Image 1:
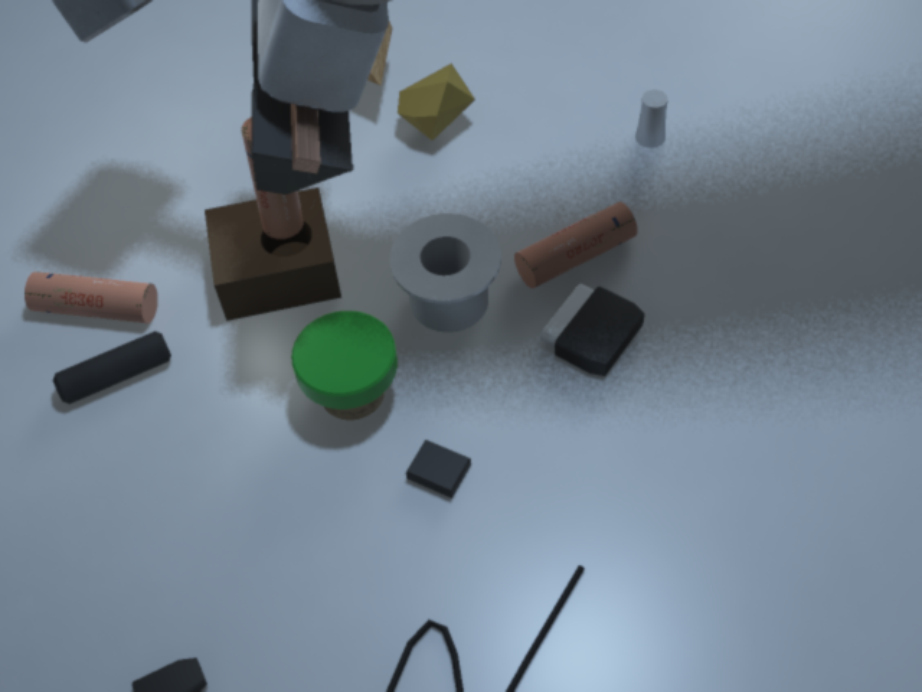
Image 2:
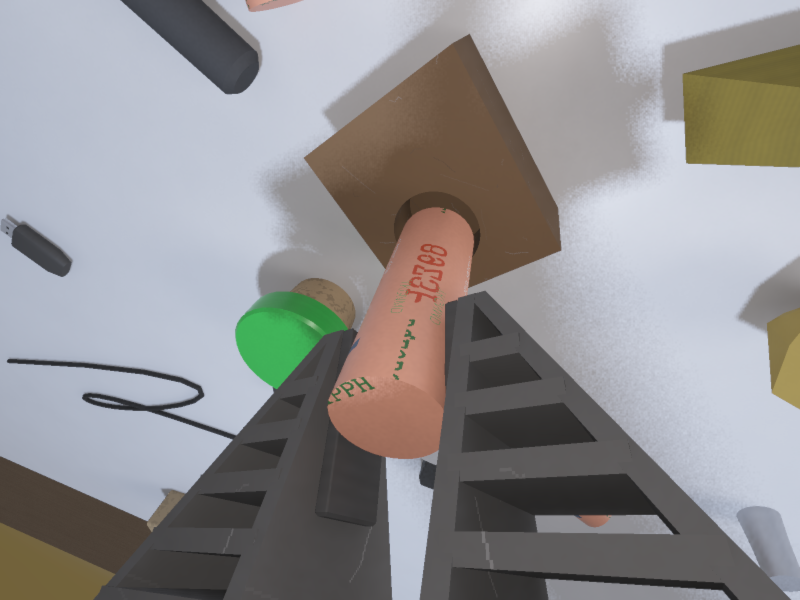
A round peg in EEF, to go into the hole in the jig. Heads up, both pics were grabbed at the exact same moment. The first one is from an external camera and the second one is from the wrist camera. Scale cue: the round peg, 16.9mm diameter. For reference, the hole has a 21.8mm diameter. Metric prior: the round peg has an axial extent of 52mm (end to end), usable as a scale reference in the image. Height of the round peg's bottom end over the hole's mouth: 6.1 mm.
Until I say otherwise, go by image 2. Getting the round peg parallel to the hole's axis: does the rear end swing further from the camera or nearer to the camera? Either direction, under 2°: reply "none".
none
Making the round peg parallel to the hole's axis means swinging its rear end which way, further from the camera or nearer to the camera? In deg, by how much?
Further, 1.3°
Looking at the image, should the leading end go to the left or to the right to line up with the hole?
Left
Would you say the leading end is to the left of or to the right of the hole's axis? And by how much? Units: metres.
Right, 0.001 m
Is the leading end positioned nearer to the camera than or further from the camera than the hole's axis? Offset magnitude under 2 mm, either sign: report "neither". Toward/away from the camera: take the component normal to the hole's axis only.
neither
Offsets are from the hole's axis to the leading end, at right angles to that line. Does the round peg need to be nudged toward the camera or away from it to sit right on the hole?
Away from it
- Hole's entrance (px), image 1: (286, 236)
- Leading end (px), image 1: (282, 223)
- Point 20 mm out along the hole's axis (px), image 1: (277, 204)
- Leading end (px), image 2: (437, 241)
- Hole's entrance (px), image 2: (435, 233)
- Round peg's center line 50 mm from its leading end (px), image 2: (390, 409)
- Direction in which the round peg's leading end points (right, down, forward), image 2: [0.20, -0.58, 0.79]
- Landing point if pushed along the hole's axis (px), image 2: (442, 230)
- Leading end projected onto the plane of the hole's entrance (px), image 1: (285, 233)
